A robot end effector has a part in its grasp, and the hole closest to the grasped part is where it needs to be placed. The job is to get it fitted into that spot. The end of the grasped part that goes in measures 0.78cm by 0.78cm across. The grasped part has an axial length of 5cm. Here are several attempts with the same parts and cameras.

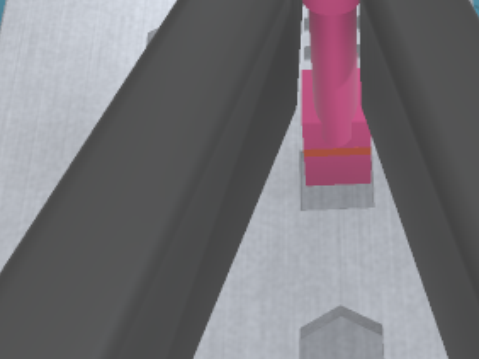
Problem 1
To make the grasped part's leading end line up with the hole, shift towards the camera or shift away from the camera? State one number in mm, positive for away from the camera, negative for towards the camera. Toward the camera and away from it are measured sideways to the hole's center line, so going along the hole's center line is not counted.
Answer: 0

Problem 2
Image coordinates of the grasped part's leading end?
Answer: (337, 159)

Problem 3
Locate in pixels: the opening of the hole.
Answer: (336, 177)

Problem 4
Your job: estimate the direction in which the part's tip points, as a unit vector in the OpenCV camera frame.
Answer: [0.00, 0.70, 0.71]

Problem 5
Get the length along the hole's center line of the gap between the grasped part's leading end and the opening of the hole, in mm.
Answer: 3 mm

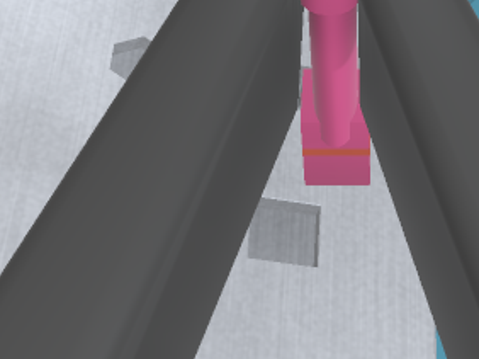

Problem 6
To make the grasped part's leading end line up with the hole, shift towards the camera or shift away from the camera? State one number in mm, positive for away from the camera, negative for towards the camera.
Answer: -4

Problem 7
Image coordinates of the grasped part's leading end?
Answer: (338, 159)

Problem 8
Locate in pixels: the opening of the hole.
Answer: (284, 230)

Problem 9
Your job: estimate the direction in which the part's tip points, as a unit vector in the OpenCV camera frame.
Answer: [0.00, 0.70, 0.71]

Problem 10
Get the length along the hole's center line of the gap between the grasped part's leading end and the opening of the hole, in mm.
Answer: 13 mm

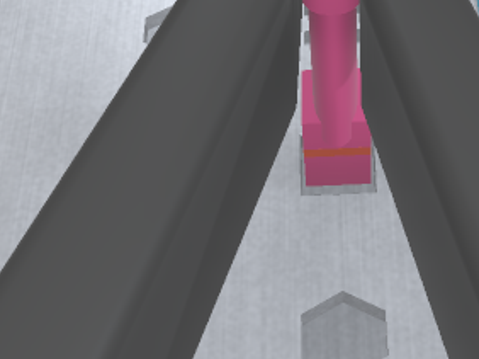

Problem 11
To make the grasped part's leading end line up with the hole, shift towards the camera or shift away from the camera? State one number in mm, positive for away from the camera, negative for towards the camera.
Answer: 0

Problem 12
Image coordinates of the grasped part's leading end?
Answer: (337, 159)

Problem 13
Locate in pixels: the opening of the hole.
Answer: (337, 162)

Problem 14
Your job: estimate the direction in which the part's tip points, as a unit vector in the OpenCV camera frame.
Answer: [0.00, 0.70, 0.71]

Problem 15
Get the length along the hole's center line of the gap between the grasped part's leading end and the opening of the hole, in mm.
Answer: 0 mm

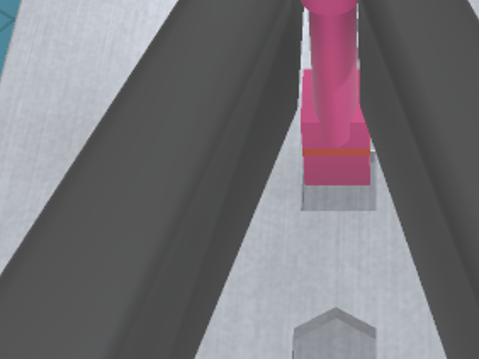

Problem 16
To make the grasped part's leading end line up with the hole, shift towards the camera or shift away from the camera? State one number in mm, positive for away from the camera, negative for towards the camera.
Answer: 0

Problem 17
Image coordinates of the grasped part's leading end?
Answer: (338, 159)

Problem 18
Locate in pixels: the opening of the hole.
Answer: (339, 179)

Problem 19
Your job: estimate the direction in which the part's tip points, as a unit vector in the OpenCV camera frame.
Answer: [0.00, 0.70, 0.71]

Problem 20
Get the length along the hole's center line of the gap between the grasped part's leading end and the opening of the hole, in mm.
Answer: 4 mm

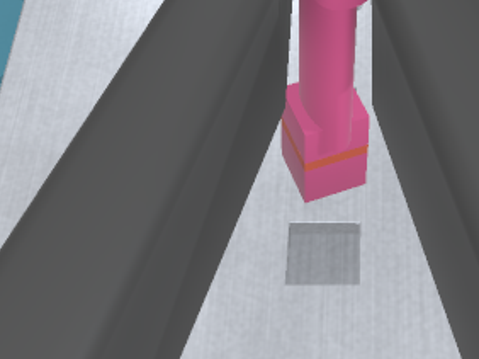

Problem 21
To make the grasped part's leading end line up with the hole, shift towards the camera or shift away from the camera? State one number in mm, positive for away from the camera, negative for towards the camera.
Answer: -4

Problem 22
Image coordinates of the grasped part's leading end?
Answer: (323, 170)

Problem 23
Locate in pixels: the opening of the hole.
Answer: (323, 252)

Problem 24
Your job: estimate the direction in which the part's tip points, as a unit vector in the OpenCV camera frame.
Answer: [-0.05, 0.74, 0.67]

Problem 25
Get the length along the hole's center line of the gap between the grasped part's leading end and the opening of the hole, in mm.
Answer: 11 mm
